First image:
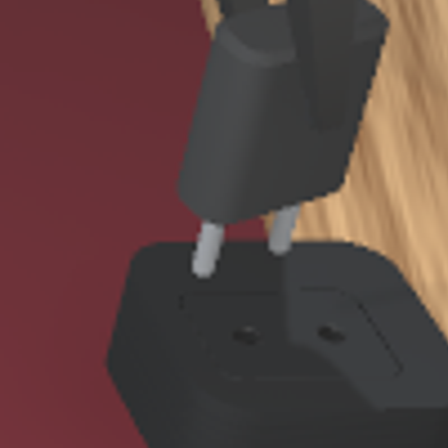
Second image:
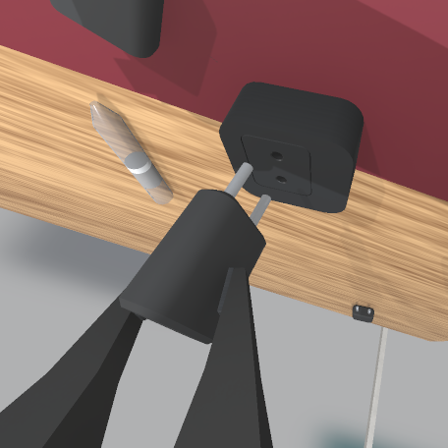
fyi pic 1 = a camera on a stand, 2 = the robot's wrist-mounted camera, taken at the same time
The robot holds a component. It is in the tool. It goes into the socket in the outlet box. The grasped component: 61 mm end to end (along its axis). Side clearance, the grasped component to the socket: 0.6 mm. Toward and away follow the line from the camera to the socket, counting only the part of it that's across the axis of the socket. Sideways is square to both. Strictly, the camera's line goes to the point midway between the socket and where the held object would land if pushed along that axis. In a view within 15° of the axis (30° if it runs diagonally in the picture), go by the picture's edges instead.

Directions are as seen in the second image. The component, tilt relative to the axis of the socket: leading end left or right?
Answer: right

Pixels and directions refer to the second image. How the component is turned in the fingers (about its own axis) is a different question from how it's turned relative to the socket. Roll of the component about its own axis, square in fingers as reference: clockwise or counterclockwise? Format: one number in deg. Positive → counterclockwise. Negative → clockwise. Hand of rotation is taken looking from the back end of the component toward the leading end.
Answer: 13

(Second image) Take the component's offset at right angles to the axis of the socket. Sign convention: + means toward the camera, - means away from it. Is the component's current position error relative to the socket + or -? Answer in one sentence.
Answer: The error is +.

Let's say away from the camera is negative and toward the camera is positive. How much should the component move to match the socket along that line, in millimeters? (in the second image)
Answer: -14.9 mm

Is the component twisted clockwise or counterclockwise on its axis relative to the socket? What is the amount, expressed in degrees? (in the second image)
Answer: counterclockwise, 17°

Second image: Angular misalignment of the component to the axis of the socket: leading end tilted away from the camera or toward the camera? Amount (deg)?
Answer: away, 1°
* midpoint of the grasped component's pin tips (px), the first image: (240, 259)
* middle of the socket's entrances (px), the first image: (289, 334)
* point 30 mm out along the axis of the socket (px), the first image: (324, 215)
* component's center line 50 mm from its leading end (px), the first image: (292, 65)
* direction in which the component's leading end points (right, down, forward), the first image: [-0.03, 0.73, 0.68]
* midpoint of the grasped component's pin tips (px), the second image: (258, 182)
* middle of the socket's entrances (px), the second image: (279, 168)
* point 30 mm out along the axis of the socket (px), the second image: (258, 220)
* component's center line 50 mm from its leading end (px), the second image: (189, 294)
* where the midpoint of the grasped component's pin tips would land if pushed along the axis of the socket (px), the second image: (273, 146)
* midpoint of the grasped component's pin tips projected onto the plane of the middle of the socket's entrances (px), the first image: (218, 337)
